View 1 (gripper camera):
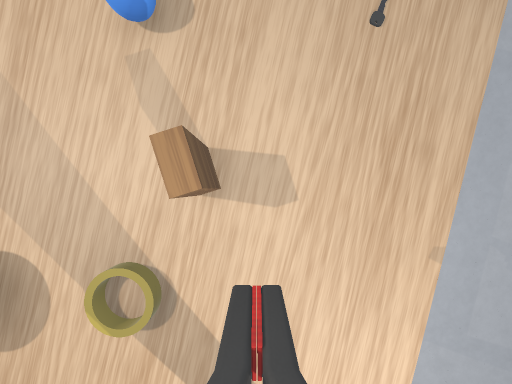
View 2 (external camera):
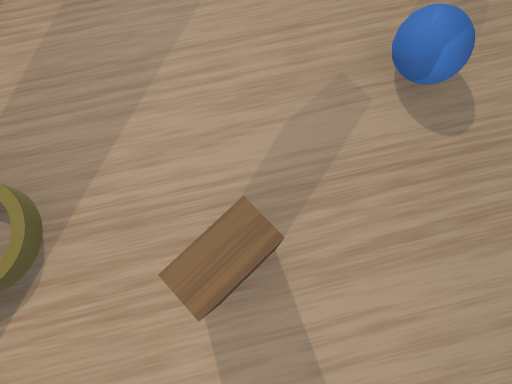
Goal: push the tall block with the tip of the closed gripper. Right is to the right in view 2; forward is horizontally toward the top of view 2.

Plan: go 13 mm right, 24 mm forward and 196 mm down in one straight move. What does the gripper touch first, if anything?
Nothing
